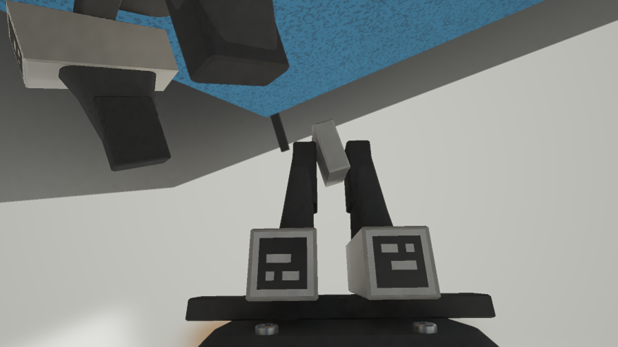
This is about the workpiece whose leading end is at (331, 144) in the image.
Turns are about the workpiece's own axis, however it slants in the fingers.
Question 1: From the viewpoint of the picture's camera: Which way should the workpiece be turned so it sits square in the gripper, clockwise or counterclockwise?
clockwise

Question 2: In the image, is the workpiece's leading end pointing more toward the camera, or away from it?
toward
